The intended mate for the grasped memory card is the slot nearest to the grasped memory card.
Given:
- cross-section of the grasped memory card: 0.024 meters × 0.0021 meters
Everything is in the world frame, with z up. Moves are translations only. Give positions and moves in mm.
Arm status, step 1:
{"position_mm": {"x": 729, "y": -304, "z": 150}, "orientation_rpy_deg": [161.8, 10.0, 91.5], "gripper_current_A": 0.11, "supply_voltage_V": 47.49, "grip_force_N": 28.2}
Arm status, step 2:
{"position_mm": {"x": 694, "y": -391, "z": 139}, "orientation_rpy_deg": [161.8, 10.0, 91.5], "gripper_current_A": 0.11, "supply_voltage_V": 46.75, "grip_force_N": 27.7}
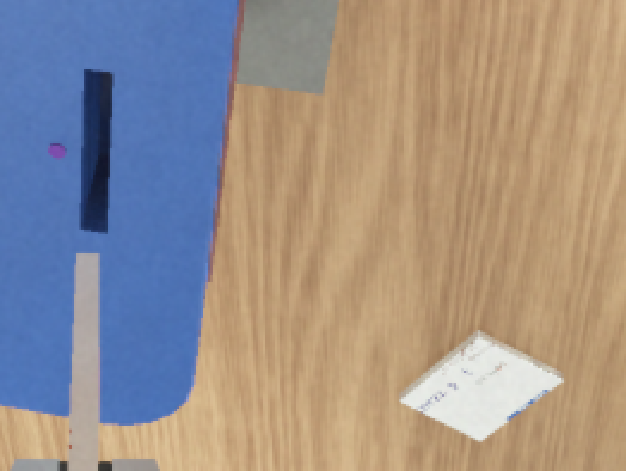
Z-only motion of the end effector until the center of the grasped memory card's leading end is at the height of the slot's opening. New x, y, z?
{"x": 694, "y": -391, "z": 113}
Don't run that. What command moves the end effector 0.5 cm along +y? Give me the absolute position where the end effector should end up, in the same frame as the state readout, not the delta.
{"x": 694, "y": -386, "z": 139}
